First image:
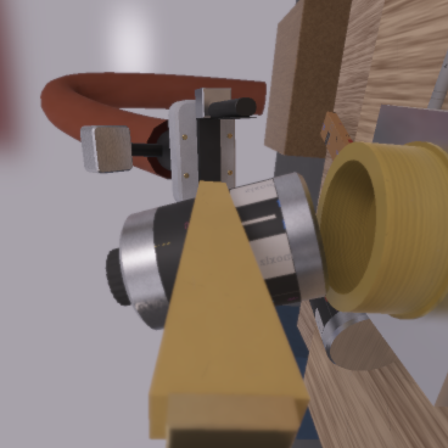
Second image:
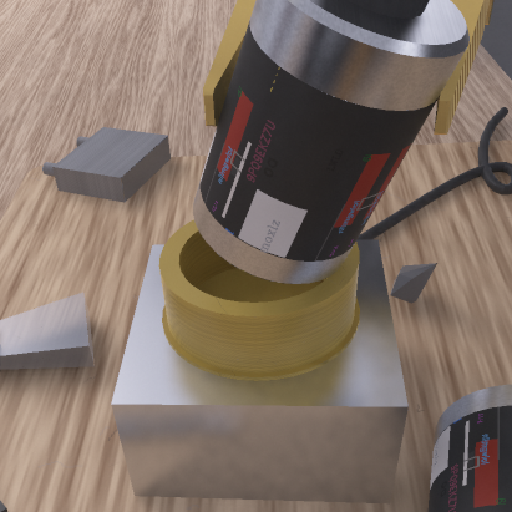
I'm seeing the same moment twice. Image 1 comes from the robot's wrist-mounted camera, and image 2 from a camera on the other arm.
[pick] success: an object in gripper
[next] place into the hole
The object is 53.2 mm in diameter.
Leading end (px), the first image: (313, 233)
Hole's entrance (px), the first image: (343, 227)
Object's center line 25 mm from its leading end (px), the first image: (255, 246)
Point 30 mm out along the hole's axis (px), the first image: (271, 223)
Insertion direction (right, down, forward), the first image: [1.00, 0.06, 0.08]
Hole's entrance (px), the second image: (257, 253)
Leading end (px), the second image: (269, 230)
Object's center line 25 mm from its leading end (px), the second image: (296, 166)
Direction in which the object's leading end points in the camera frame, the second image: [-0.24, 0.60, 0.76]
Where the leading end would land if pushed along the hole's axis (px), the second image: (269, 257)
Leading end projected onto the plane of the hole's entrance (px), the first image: (338, 234)

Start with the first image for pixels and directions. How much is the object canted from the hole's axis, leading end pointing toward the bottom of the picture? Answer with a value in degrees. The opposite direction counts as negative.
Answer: -17

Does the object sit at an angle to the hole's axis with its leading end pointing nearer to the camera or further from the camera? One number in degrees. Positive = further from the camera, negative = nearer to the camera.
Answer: -13

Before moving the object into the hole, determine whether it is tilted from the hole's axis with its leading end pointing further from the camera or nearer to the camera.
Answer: Nearer

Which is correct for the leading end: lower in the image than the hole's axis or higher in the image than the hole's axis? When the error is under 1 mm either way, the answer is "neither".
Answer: Lower

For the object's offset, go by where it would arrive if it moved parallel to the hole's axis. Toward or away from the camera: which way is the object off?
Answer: Away from the camera

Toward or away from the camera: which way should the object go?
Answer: Toward the camera
